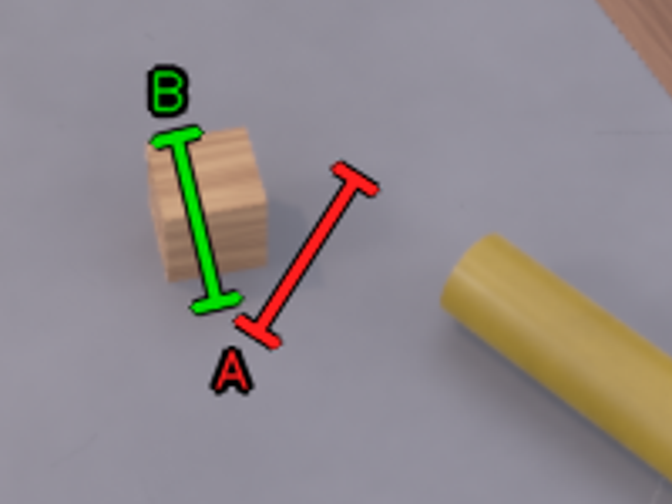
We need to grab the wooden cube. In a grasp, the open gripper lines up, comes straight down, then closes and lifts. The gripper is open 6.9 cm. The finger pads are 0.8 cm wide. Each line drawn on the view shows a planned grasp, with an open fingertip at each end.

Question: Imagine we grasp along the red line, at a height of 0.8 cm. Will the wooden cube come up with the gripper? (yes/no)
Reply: no
